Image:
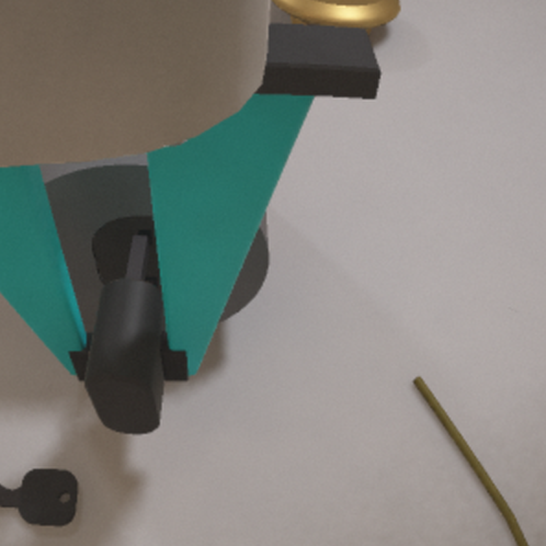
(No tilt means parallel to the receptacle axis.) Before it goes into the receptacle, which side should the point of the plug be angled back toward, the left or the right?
It should be angled back toward the left.
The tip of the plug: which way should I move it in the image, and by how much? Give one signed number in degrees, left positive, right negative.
4°
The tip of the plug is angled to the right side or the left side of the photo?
It is angled to the right side.
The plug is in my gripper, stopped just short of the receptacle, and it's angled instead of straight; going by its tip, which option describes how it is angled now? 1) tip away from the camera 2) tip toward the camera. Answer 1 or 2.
2
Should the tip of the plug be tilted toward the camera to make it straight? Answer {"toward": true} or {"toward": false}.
{"toward": false}
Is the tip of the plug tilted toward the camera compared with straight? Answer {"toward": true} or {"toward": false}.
{"toward": true}
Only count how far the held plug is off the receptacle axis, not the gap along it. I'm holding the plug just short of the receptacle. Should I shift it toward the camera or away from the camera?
I should shift it away from the camera.
